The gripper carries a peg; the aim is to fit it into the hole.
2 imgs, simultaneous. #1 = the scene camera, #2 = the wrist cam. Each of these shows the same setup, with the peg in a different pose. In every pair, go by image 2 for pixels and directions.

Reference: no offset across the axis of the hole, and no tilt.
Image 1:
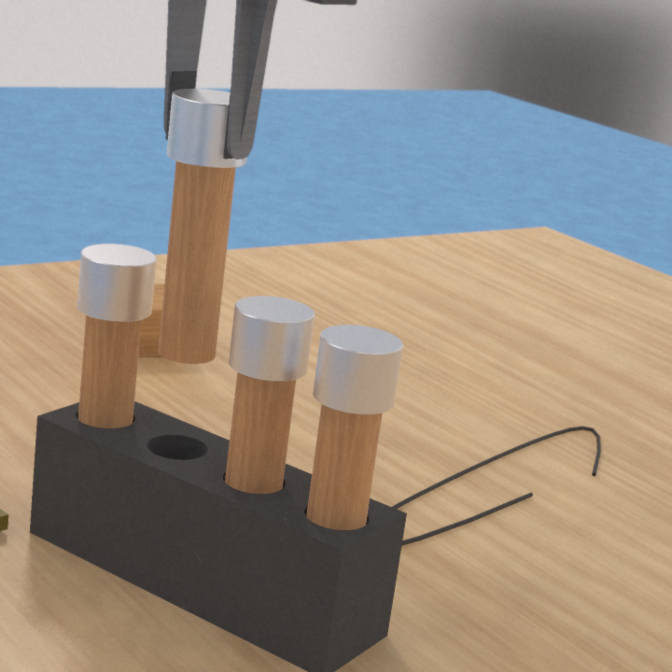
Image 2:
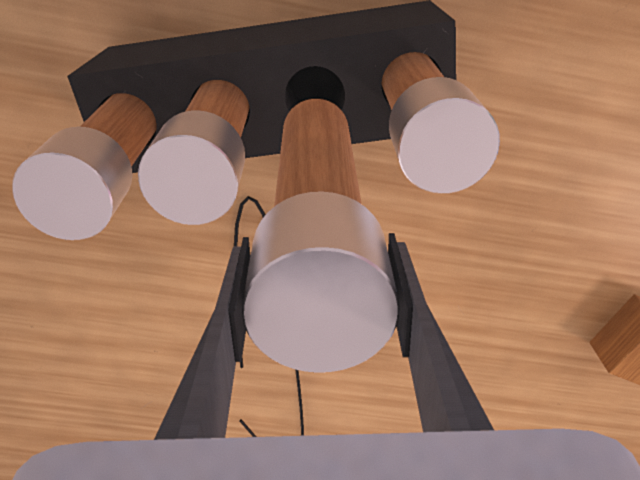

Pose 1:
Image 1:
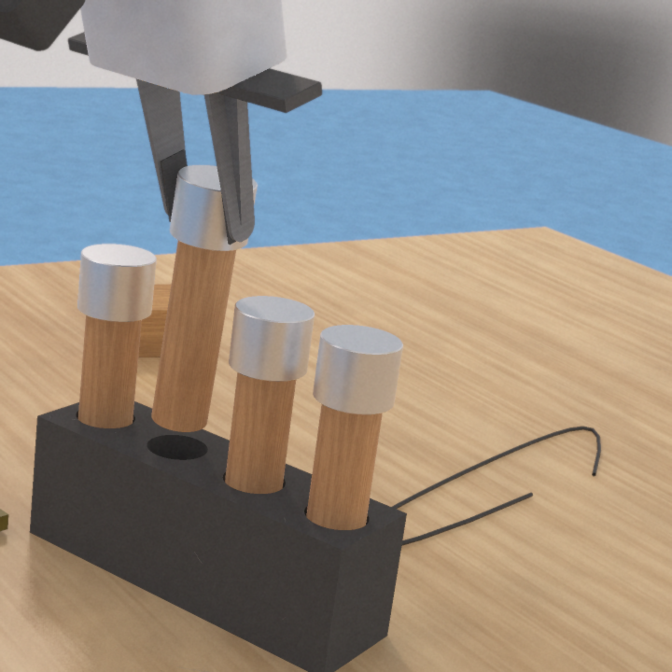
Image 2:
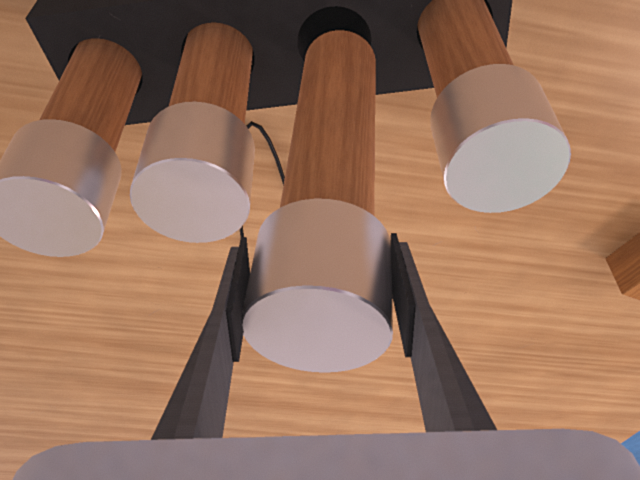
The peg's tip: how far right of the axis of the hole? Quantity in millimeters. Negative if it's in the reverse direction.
1.6

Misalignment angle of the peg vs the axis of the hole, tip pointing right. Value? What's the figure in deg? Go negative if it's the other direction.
5

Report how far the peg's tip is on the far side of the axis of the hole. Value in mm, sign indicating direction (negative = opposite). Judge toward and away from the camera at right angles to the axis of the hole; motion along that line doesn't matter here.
1.3

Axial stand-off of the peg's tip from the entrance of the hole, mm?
13.9 mm

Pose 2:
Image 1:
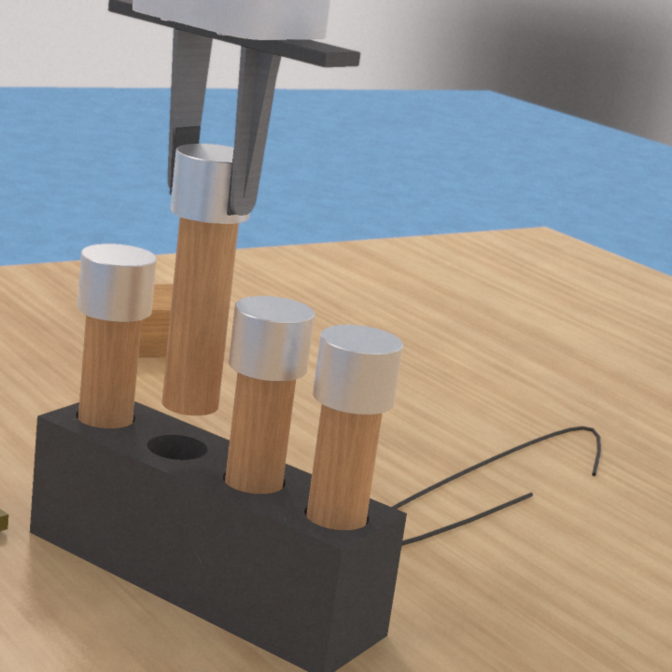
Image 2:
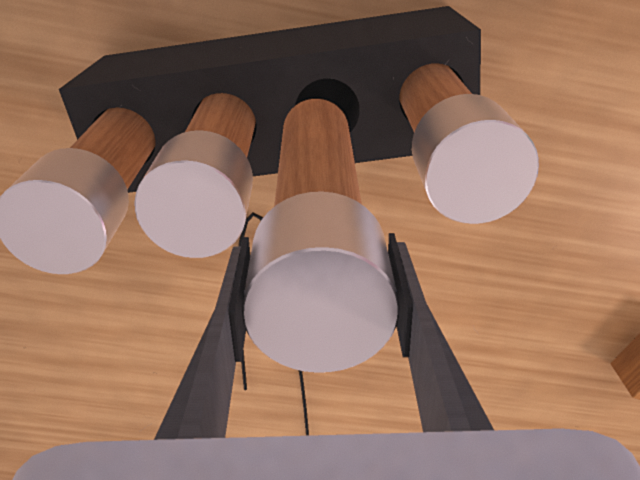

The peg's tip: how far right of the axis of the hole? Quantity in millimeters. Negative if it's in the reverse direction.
-5.2

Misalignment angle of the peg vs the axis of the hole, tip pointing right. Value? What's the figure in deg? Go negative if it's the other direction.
0

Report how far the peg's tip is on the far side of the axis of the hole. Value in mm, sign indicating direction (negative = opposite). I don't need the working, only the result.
0.3

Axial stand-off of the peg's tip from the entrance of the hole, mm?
23.6 mm

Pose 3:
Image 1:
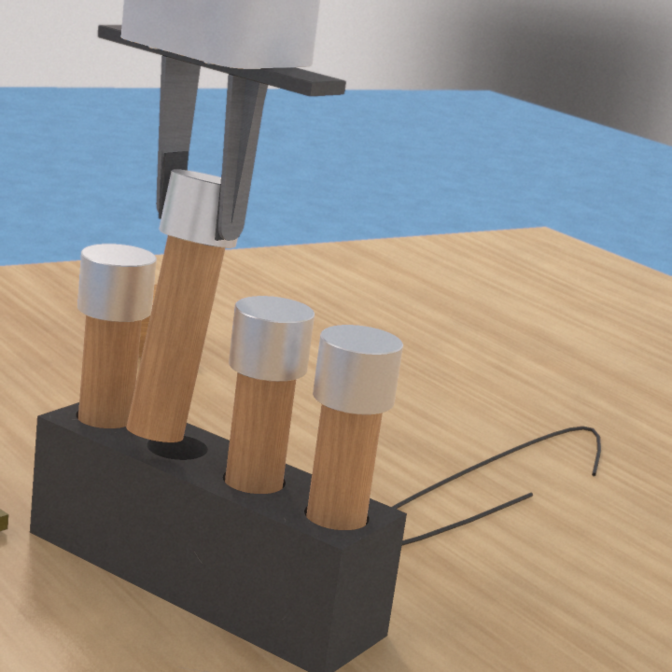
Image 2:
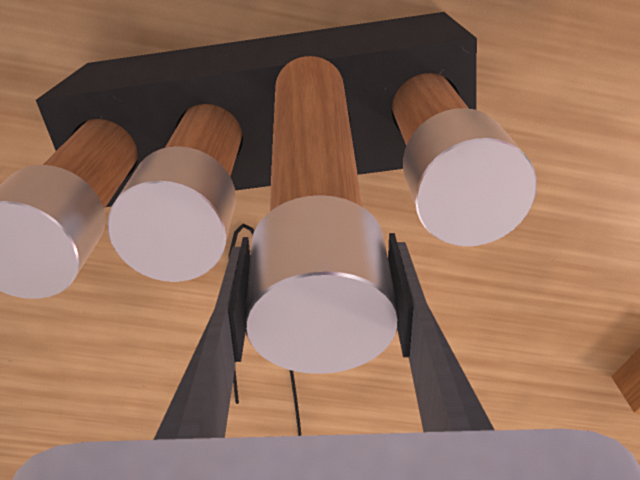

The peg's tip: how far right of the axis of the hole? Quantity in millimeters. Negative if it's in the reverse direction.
-2.5

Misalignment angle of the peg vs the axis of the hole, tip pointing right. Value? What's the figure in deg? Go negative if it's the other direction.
-1

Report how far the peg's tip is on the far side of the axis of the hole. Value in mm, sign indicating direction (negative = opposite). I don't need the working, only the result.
-17.8

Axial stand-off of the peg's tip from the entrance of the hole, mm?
12.5 mm

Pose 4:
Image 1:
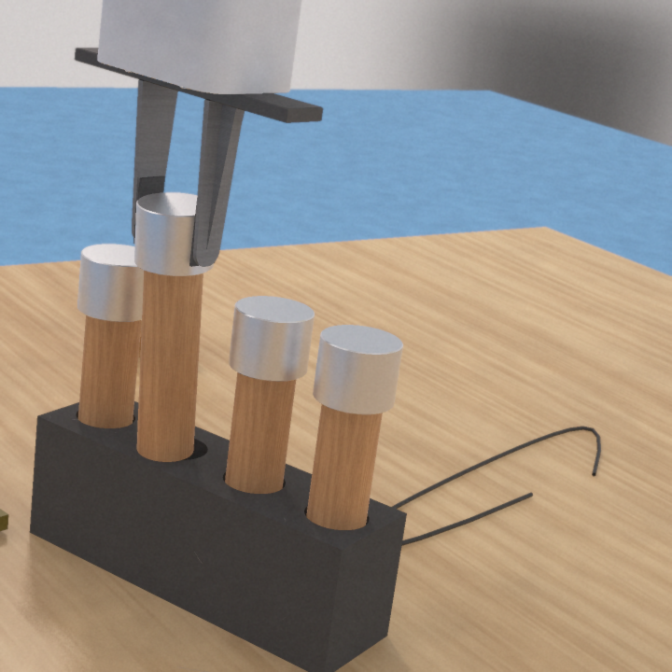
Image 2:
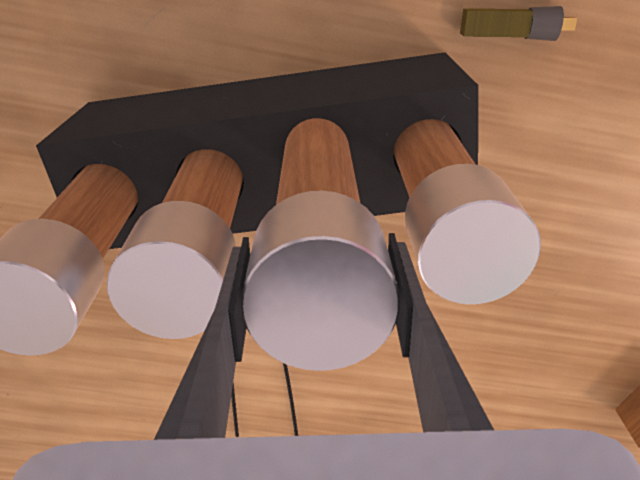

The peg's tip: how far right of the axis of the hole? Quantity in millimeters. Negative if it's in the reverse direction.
-0.1

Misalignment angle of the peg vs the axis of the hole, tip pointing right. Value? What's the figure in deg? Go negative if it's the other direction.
0

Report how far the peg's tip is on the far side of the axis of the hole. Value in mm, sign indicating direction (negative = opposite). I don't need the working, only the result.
-8.0

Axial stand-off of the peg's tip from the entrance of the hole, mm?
1.0 mm

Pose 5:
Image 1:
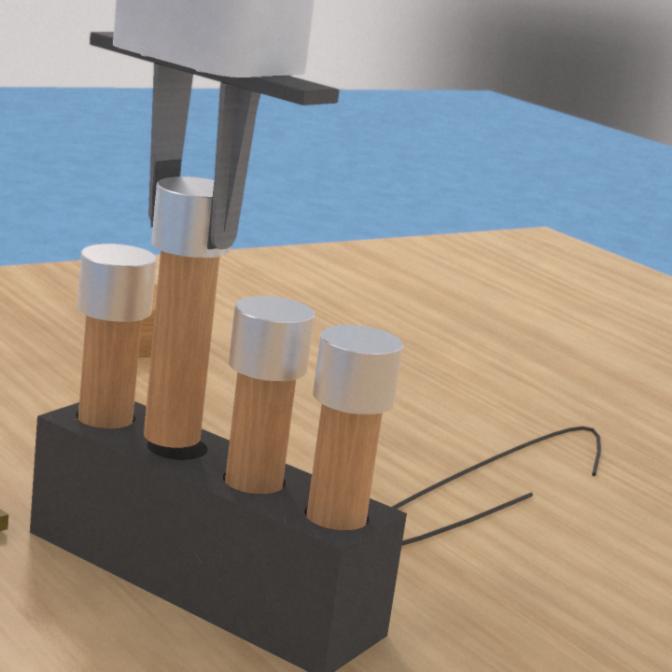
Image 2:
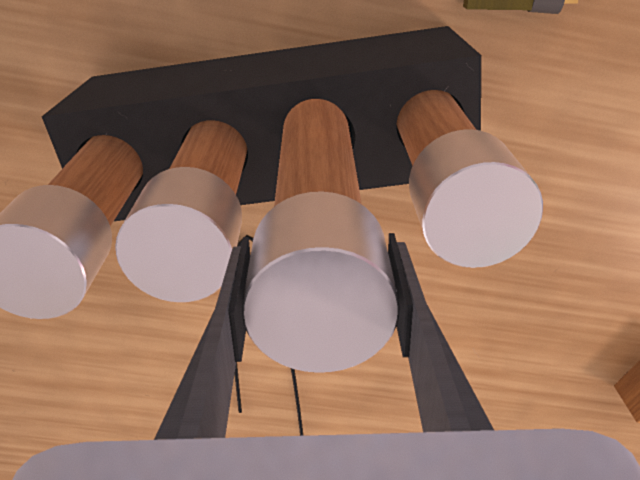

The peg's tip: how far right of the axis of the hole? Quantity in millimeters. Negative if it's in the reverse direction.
-2.2

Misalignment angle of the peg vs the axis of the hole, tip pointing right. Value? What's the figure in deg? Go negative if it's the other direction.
0

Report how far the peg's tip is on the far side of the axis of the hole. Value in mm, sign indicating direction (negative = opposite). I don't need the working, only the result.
-6.5

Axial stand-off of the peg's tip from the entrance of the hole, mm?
8.2 mm
